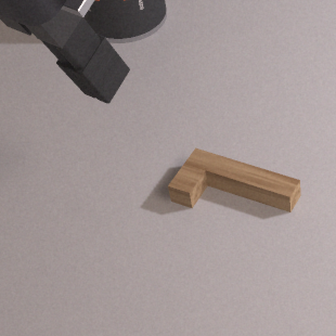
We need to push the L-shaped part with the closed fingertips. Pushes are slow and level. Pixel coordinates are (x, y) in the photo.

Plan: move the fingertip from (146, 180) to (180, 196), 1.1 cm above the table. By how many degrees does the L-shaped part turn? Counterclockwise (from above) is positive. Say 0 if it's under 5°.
14

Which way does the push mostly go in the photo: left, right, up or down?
right
